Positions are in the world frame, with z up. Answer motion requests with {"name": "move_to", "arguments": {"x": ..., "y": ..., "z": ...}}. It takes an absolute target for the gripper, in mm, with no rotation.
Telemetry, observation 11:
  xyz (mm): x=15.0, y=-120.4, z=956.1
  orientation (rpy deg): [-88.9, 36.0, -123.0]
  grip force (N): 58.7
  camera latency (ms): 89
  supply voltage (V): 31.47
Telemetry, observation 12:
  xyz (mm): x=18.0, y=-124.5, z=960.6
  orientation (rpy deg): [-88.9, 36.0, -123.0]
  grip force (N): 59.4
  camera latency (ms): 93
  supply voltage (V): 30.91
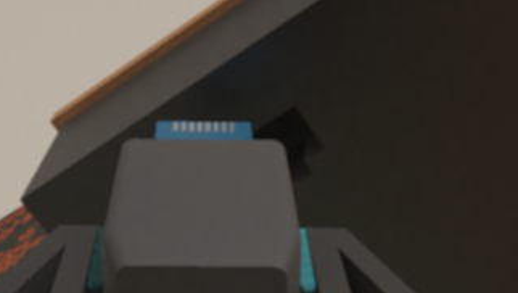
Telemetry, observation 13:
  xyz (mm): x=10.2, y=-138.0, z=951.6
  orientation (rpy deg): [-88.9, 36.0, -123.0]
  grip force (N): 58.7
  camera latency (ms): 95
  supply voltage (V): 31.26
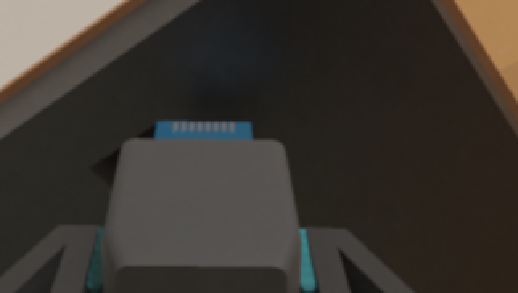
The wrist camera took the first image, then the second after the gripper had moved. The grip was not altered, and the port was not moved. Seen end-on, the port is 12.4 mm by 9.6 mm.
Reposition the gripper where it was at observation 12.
{"name": "move_to", "arguments": {"x": 18.0, "y": -124.5, "z": 960.6}}
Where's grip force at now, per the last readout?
58.7 N
